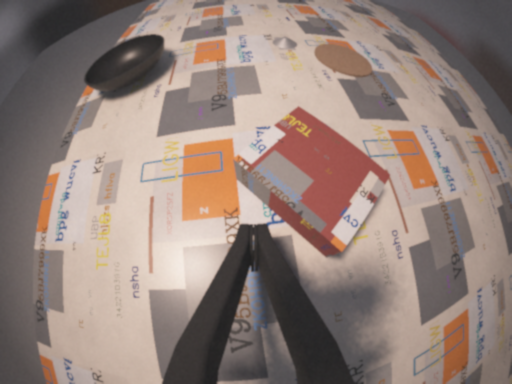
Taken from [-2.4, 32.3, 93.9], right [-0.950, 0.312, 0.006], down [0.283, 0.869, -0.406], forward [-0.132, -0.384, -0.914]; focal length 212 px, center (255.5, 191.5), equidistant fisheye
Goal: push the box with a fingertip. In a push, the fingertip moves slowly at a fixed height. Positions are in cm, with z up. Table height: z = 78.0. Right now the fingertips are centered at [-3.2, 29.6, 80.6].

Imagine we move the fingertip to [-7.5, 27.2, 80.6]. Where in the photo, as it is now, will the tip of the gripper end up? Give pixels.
[301, 185]

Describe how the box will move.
It slides along with almost no turn.

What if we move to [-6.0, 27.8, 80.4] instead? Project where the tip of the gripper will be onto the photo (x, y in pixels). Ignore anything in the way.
[284, 201]

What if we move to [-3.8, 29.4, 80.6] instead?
[261, 231]
